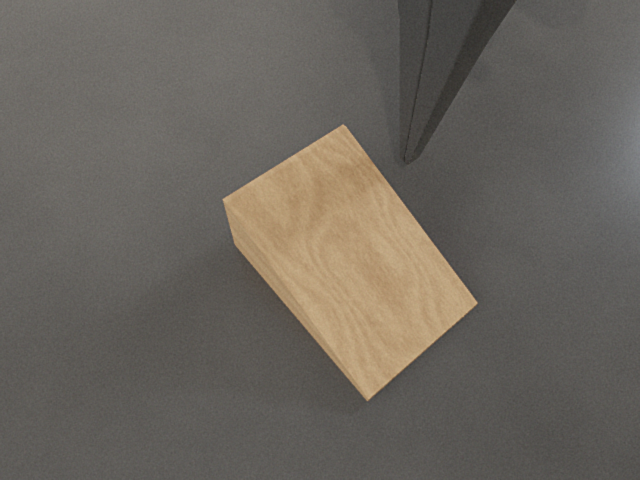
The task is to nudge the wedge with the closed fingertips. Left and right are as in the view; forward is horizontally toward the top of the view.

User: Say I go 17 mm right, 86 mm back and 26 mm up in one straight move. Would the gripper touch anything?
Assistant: No
